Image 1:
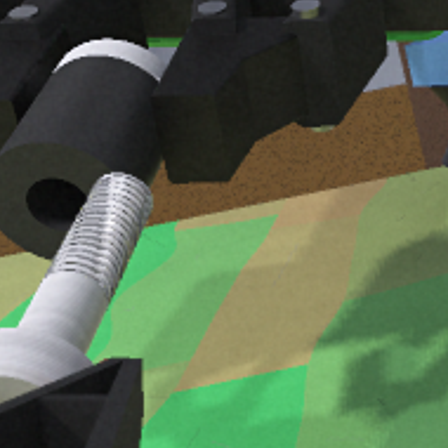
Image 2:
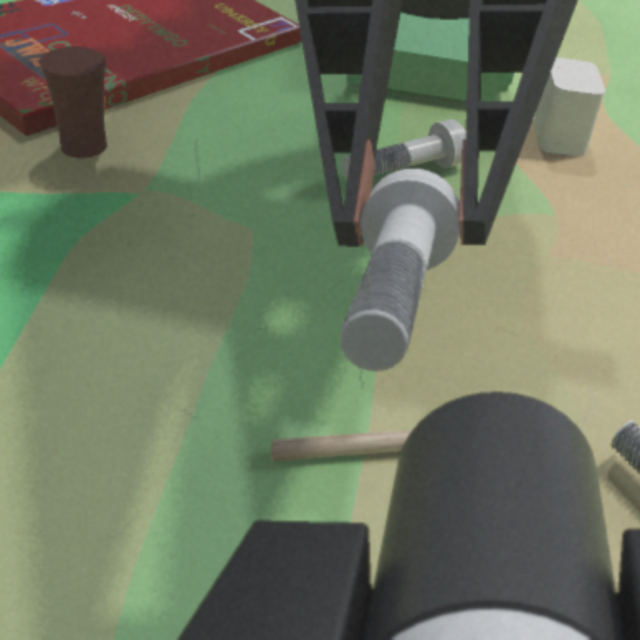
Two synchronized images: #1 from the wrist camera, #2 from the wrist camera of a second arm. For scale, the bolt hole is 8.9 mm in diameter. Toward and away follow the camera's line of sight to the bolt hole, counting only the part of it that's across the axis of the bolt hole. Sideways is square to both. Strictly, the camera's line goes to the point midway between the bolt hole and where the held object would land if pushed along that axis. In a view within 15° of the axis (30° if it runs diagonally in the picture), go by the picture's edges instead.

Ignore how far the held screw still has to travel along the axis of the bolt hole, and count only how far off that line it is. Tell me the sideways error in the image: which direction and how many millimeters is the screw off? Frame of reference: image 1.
Right, 6.9 mm

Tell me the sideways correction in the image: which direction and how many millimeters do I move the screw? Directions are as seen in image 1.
Left, 6.9 mm

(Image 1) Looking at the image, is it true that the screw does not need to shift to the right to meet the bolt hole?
Yes

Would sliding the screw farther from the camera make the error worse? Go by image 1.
No
